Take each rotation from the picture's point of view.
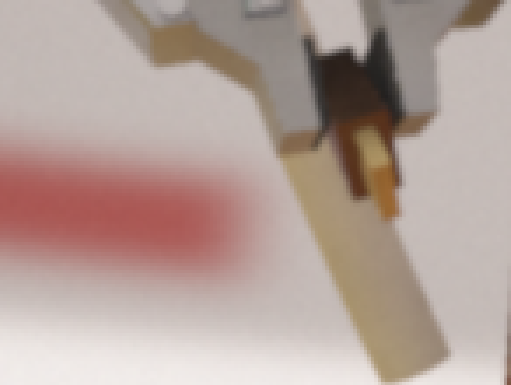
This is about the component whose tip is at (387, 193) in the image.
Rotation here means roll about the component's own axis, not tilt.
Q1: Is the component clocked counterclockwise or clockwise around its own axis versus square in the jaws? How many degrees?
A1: 12° counterclockwise
